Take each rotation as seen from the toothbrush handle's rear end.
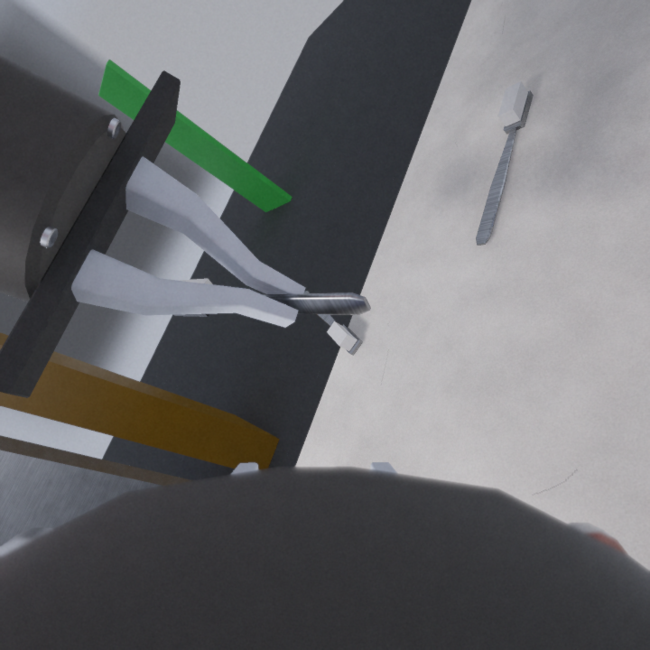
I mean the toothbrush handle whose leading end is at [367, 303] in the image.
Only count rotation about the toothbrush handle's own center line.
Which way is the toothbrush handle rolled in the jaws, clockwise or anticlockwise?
Anticlockwise
